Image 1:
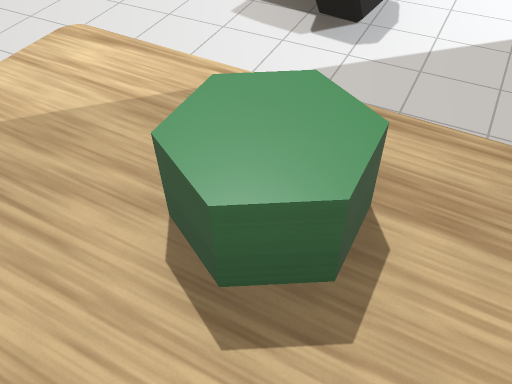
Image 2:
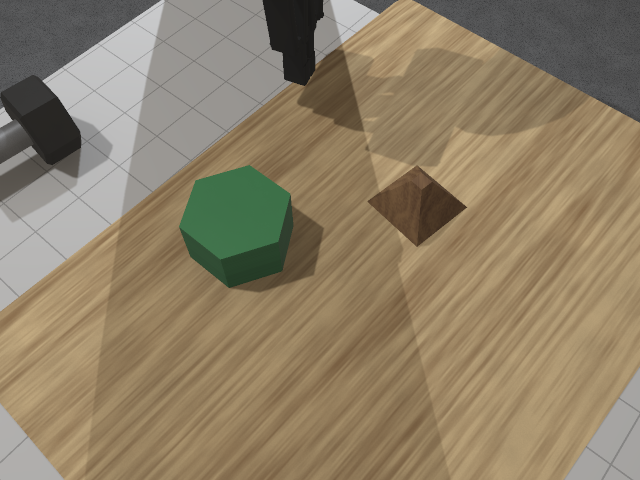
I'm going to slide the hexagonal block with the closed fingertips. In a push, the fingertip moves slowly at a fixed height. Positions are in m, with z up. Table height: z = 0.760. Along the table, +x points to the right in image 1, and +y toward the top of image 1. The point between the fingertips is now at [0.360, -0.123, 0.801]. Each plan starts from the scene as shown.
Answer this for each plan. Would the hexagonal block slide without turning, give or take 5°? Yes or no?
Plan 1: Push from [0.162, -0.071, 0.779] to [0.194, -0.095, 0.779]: Yes
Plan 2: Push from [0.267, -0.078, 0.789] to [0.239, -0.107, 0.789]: No
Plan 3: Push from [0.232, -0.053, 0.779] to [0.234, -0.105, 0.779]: No
